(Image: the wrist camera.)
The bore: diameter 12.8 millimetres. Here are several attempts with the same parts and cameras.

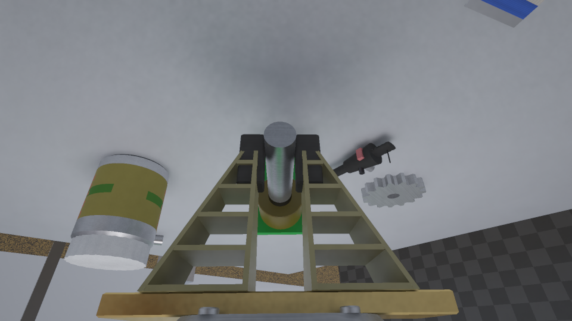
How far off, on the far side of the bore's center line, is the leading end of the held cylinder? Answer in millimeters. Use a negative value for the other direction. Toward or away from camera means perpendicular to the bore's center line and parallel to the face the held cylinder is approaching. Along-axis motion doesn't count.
0

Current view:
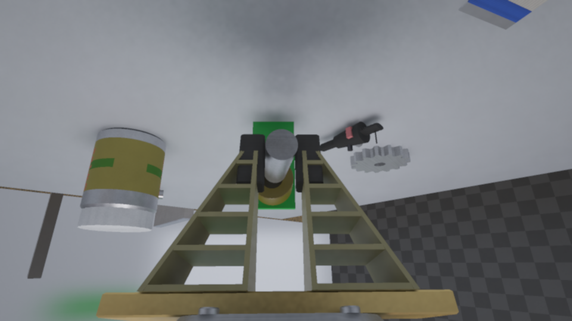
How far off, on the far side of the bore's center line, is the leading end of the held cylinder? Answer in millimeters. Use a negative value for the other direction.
0

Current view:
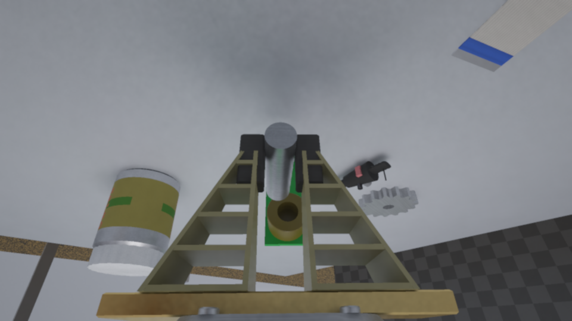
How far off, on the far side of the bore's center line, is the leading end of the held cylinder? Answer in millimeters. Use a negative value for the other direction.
2

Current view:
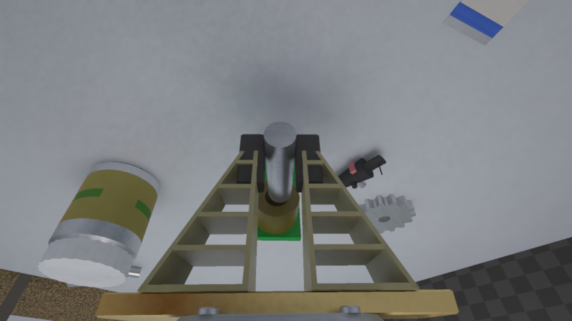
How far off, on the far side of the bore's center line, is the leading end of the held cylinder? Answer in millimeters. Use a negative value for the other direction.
-1

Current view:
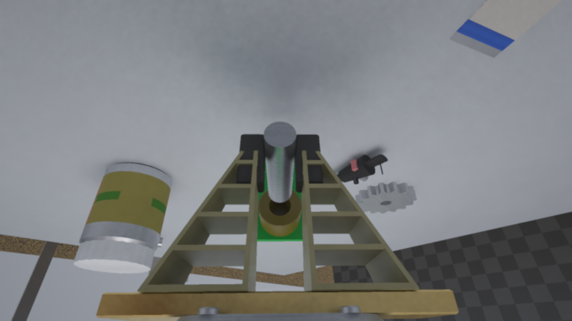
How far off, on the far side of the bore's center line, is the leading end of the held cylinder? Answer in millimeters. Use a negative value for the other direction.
0

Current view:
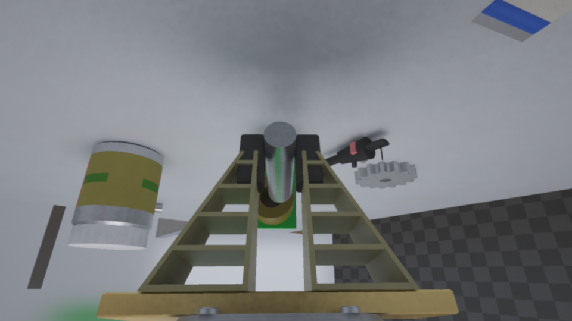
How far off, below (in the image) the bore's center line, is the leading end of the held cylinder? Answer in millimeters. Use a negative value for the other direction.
0
